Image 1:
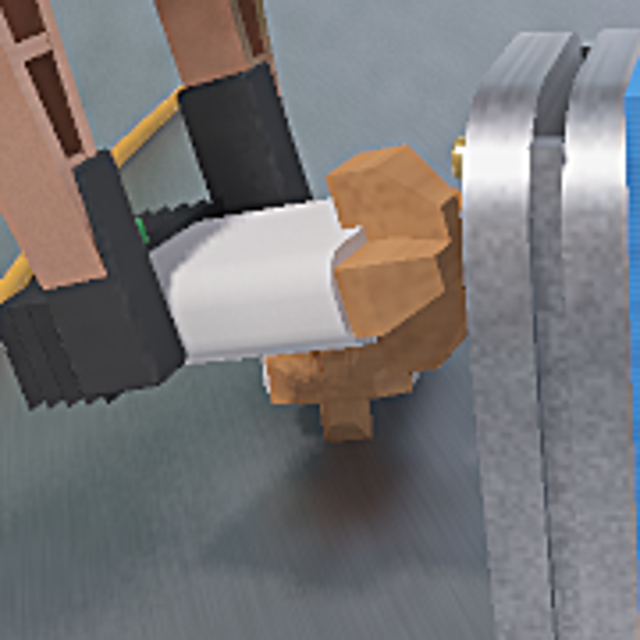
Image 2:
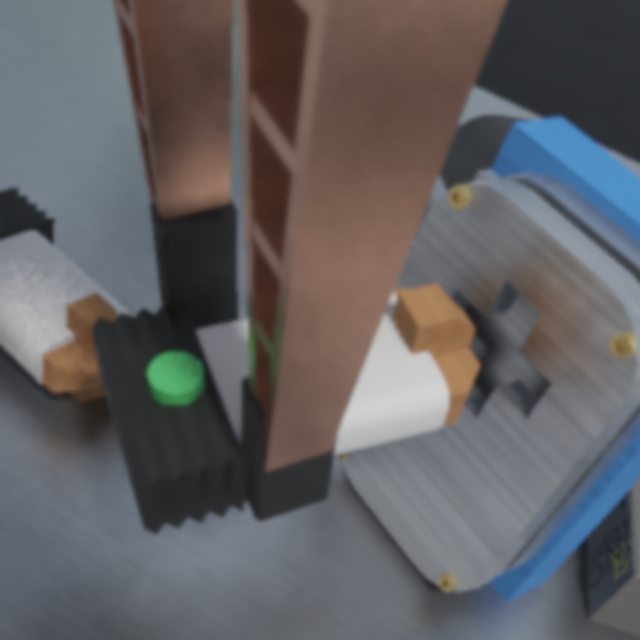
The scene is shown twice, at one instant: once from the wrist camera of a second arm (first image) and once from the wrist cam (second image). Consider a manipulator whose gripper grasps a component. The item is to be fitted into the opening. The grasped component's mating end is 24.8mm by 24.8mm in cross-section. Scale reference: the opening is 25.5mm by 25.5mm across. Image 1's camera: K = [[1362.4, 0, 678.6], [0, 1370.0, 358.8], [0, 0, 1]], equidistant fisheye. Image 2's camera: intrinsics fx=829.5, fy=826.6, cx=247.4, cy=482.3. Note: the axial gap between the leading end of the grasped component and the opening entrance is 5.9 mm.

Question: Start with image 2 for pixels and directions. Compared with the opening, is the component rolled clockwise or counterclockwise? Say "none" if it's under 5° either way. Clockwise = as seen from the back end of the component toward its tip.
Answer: none
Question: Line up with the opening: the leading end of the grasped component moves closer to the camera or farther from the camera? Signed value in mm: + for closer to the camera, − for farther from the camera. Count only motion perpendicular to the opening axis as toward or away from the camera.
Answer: 0.6
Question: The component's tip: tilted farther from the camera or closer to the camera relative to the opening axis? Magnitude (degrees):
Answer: 18° closer
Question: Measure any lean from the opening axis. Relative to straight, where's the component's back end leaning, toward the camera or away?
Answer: It's leaning away from the camera.
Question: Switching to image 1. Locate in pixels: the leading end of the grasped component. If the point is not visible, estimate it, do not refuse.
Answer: (463, 251)
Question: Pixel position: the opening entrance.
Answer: (511, 268)
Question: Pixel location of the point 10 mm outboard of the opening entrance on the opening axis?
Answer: (424, 267)
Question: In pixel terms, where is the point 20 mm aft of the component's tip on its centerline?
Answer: (320, 271)
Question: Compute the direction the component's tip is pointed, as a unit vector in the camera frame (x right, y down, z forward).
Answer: [0.94, -0.08, -0.35]
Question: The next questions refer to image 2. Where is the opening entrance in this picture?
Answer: (490, 353)
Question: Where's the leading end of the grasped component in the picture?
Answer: (460, 347)
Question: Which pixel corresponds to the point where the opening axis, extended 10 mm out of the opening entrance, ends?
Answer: (450, 365)
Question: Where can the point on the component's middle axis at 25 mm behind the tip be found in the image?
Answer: (326, 377)
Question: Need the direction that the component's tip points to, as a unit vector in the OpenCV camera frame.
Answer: [0.95, -0.24, 0.19]
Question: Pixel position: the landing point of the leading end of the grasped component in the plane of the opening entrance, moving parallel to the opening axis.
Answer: (484, 339)
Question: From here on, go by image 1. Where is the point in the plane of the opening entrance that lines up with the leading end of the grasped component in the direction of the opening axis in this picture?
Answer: (514, 251)
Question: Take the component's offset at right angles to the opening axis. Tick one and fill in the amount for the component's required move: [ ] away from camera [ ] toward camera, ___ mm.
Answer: Toward camera, 1.9 mm
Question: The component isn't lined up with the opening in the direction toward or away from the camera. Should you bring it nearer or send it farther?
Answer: Nearer
